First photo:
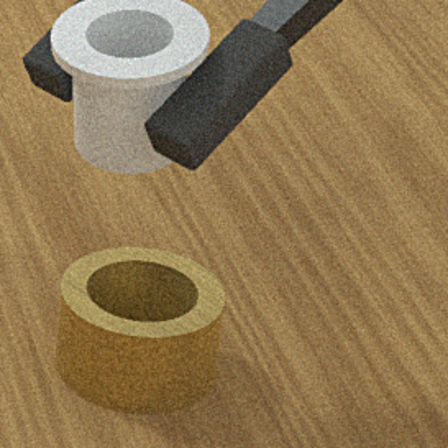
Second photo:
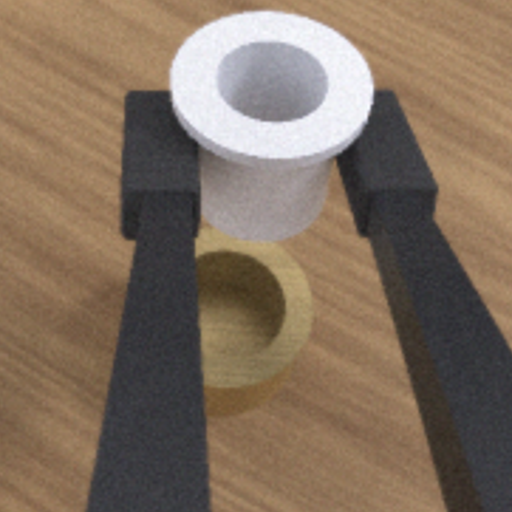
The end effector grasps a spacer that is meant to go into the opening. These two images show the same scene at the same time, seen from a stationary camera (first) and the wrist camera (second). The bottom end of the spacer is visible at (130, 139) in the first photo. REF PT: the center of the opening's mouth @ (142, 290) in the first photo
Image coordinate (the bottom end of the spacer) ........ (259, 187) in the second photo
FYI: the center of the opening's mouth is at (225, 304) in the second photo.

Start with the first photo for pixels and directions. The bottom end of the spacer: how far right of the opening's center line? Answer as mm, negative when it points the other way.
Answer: -4.2

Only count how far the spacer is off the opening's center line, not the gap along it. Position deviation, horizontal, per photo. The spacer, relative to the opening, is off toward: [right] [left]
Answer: Left

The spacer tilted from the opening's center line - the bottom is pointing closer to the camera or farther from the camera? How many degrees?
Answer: Farther, 8°

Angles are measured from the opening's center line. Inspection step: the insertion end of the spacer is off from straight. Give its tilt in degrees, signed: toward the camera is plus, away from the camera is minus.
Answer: -8°

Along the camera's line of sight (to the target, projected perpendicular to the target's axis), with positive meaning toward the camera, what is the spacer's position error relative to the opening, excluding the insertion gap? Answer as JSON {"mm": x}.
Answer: {"mm": 2.3}

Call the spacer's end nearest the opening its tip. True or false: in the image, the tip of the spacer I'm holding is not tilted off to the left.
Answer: True

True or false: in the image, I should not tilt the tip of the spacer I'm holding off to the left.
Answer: False
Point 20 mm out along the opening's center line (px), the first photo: (151, 193)
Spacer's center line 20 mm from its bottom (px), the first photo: (129, 40)
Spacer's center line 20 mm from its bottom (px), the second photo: (271, 87)
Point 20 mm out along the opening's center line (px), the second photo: (239, 251)
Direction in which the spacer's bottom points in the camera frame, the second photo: [0.00, 0.72, 0.69]
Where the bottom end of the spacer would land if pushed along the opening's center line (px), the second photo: (235, 279)
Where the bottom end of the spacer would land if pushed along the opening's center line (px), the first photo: (117, 295)

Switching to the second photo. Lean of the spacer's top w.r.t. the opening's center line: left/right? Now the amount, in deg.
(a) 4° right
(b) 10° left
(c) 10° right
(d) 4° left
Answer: d

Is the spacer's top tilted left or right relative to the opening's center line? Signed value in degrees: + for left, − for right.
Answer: 4
